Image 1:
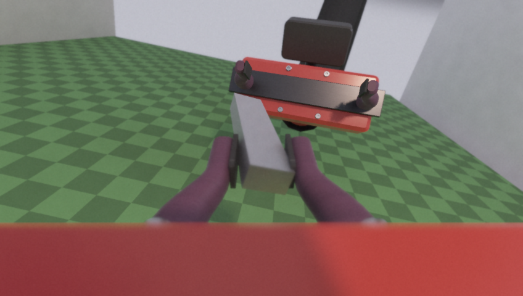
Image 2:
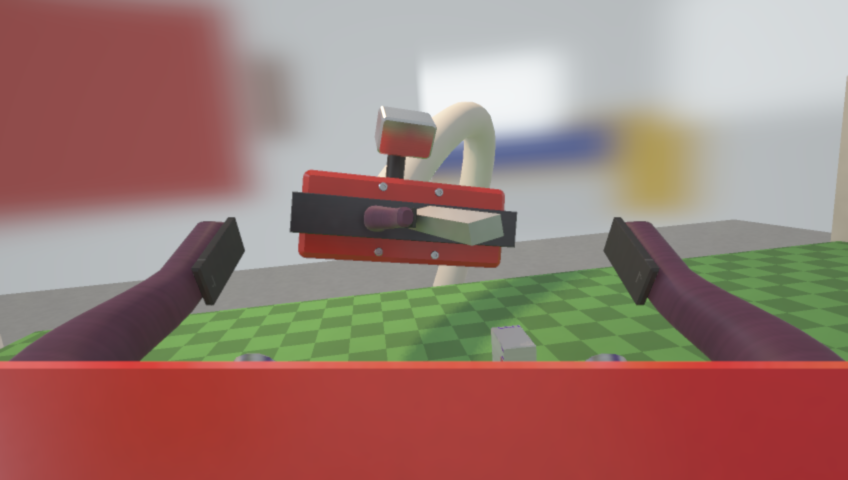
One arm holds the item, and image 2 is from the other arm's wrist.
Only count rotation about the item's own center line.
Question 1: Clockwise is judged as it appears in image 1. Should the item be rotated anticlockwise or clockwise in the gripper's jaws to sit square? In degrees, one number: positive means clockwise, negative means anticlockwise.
-18
